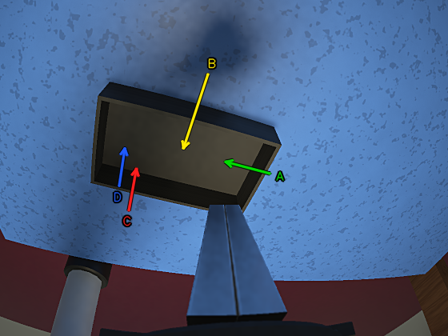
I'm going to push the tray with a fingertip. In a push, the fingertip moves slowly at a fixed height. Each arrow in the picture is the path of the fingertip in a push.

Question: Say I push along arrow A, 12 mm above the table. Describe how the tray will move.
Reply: It slides along with almost no turn.
